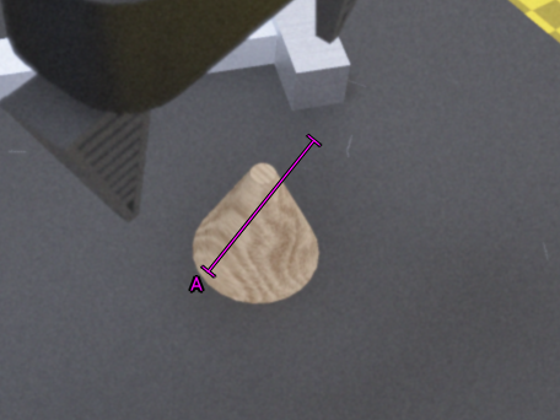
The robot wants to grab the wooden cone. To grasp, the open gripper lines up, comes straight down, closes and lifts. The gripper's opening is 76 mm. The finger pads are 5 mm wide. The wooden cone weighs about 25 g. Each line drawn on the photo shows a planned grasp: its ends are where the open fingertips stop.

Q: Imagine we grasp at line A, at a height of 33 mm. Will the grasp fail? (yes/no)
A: no
